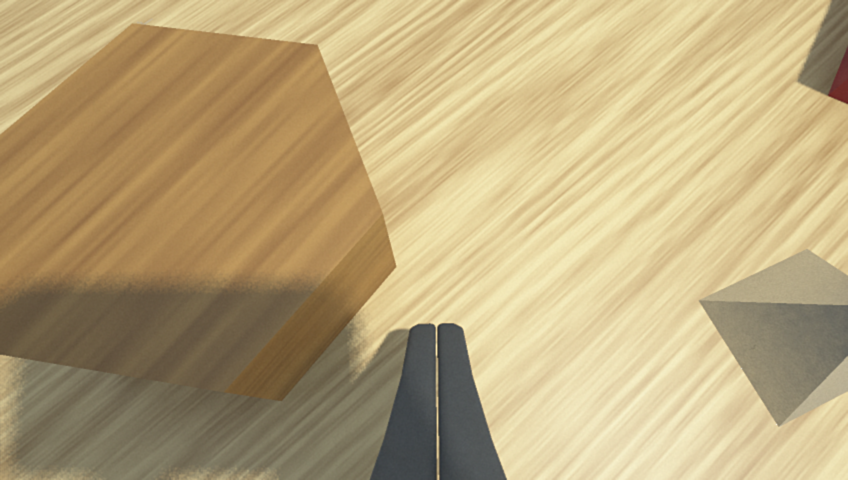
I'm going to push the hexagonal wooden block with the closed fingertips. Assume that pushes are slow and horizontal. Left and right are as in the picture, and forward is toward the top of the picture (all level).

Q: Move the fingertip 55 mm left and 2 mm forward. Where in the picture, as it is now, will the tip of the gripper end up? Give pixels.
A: (192, 322)

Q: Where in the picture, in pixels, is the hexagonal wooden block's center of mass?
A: (209, 218)

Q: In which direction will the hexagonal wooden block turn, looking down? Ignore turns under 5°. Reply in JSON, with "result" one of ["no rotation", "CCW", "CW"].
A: {"result": "CW"}
